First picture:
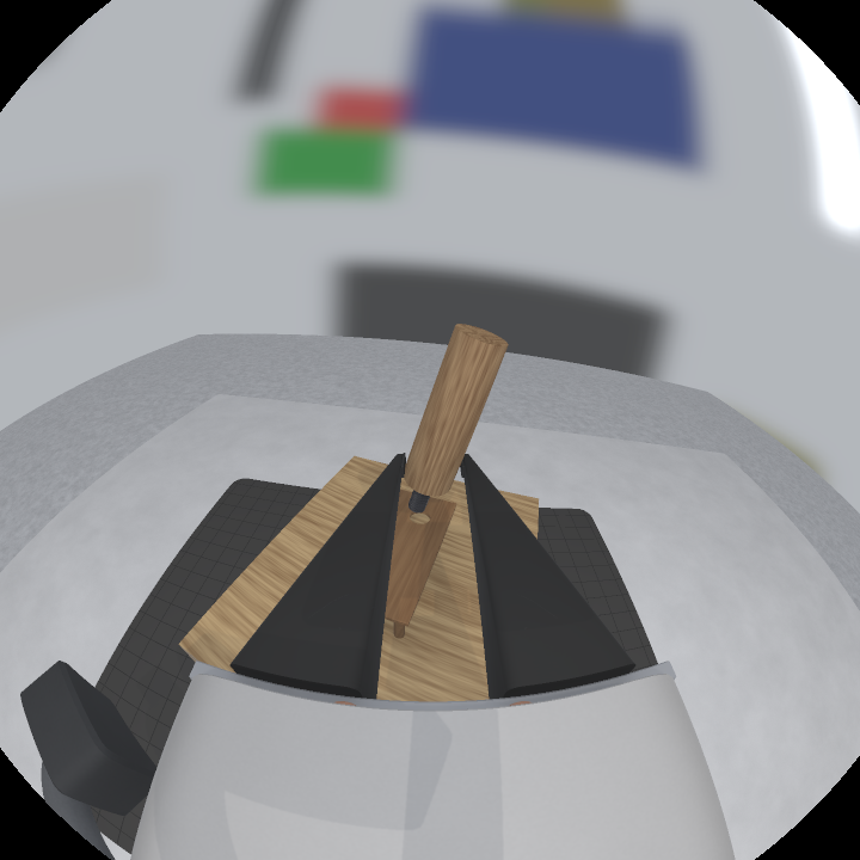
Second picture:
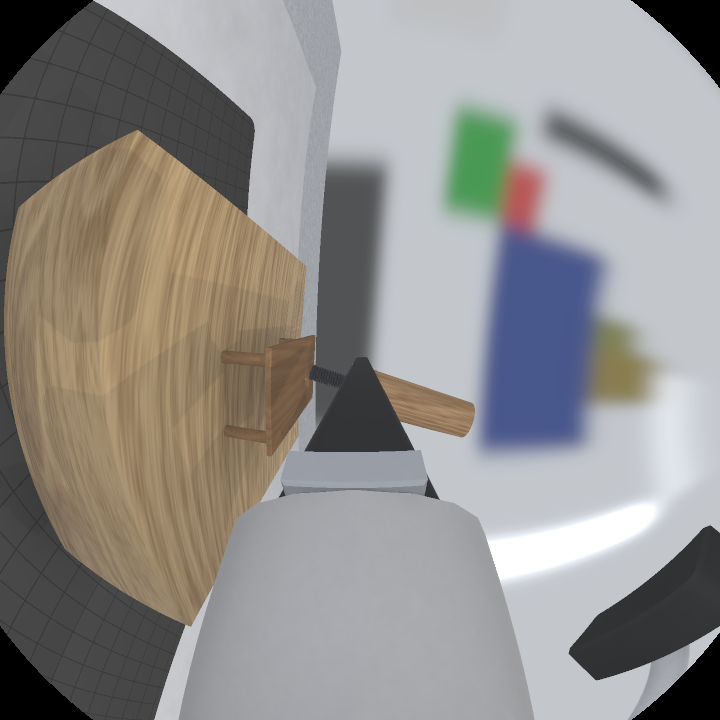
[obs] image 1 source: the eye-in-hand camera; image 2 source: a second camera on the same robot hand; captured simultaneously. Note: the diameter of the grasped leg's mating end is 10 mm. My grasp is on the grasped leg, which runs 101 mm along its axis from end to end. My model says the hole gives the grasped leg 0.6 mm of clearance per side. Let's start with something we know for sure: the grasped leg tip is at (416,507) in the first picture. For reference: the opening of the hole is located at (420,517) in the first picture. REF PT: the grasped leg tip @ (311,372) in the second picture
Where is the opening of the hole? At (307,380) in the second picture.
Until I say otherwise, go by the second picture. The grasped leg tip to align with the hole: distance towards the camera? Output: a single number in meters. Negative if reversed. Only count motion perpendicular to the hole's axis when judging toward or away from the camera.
0.0050
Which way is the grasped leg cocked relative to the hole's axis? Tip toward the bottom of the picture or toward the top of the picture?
up
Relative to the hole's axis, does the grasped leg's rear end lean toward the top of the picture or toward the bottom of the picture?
down
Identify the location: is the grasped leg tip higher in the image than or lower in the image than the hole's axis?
higher
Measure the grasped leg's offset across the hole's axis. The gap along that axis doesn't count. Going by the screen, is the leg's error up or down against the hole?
The error is up on the screen.
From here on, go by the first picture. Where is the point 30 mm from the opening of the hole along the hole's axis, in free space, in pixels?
(423,471)
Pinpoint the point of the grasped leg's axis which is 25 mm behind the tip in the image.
(429,474)
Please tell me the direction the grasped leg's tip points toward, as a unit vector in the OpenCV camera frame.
[-0.29, 0.81, 0.51]
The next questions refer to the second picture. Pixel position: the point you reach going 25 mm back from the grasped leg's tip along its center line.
(350,384)
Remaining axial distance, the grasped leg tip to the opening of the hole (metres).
0.0012 m
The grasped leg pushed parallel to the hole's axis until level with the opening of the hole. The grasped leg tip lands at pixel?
(309,371)
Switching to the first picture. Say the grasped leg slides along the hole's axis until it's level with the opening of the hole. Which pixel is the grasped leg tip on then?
(416,508)
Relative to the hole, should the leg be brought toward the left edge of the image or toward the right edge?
It should be brought toward the right edge.
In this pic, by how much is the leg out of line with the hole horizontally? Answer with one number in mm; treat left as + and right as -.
+2.4 mm
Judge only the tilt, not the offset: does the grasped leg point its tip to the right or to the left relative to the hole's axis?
left
